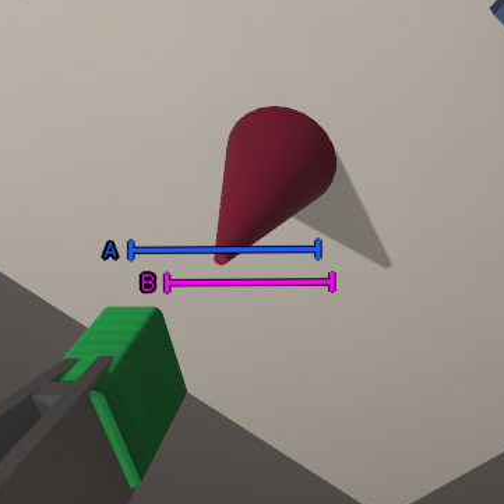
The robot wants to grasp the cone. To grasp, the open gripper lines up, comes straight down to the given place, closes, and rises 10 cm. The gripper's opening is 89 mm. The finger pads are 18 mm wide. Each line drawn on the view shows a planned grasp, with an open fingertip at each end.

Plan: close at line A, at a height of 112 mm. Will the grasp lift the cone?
Yes.
